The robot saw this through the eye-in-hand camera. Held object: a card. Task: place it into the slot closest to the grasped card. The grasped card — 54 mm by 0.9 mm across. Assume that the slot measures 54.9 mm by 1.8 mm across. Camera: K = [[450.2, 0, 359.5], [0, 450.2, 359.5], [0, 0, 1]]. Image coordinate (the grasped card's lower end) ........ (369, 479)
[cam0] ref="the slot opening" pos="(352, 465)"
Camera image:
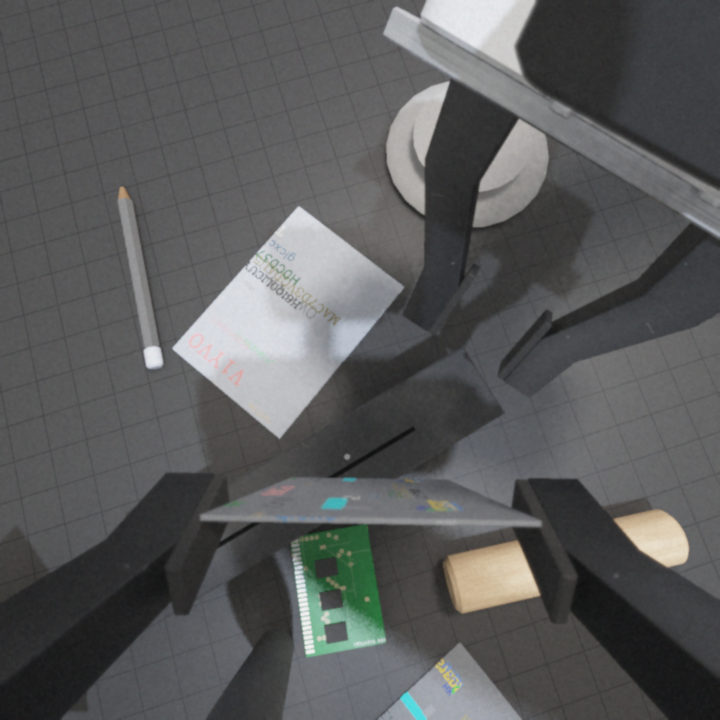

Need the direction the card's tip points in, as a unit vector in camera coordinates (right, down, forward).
[0.02, 0.19, 0.98]
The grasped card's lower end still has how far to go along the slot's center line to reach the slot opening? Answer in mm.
Unclear when looking along the axis: about 5 to 24 mm. A look from the side would help.
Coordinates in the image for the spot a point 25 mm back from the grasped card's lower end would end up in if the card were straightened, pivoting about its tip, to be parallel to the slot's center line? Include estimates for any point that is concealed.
(371, 488)
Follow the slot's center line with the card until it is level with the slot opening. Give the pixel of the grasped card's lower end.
(369, 476)
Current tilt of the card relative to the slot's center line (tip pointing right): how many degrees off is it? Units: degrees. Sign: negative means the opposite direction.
+1
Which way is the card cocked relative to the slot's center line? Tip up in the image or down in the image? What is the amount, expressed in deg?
1 degree down
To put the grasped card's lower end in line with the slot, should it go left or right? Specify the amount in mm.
6.4 mm left
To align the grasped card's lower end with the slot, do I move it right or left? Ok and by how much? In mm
6.4 mm left
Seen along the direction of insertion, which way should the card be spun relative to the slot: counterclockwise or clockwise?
It should be spun counterclockwise.
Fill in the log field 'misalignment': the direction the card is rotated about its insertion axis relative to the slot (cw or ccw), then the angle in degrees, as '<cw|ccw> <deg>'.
cw 31
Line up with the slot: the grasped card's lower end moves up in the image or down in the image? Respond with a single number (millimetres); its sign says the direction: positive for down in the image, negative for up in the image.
-3.9
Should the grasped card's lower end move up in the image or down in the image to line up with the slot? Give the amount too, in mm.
3.9 mm up
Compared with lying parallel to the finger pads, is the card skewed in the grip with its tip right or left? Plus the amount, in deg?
0 degrees
